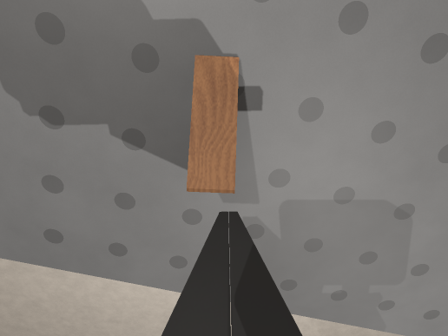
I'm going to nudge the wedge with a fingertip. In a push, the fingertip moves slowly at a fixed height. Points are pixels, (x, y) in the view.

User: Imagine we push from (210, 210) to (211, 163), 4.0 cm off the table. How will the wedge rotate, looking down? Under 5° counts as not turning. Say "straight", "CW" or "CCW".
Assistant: straight

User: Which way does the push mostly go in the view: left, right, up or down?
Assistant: up
